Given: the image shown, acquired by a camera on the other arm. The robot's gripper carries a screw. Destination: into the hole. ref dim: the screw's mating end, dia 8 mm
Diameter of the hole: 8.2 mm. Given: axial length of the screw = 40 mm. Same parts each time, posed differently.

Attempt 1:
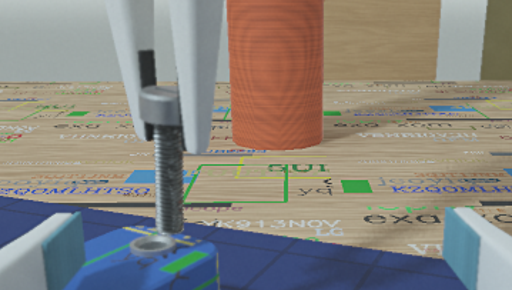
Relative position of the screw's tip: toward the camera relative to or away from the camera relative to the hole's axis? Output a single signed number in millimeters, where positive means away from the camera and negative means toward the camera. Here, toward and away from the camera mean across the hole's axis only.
-1.8
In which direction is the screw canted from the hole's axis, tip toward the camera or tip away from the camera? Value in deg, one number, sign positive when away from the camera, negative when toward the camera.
4.2

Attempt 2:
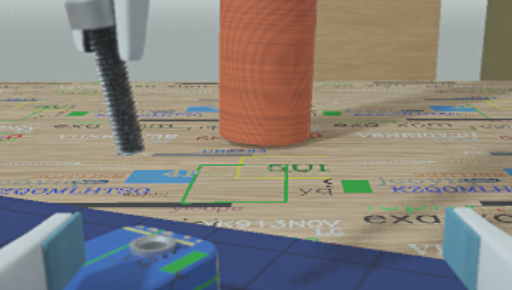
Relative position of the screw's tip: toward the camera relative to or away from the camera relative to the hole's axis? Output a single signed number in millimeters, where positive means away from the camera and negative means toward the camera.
-2.2
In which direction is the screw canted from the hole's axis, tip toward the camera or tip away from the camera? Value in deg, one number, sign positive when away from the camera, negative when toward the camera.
0.4

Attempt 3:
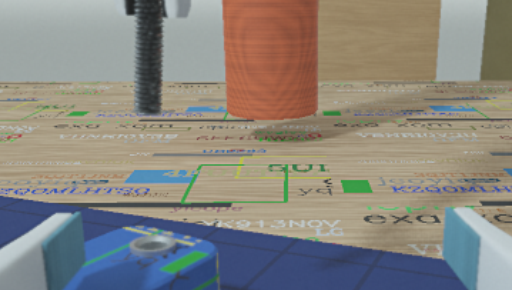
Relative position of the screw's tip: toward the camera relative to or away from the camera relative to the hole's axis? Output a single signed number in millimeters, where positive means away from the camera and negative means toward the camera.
4.2
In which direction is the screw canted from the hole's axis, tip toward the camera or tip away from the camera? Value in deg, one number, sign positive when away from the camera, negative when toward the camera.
2.8

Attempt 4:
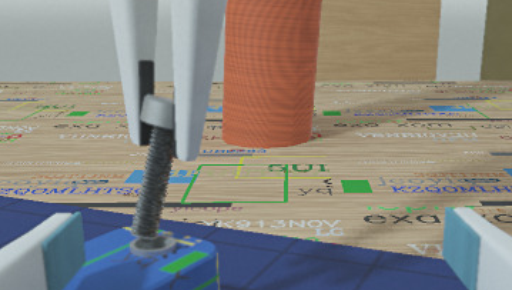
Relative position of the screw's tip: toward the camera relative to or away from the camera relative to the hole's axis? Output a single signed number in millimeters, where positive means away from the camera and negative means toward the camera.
3.5
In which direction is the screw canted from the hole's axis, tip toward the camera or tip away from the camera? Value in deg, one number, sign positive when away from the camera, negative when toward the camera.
-4.5
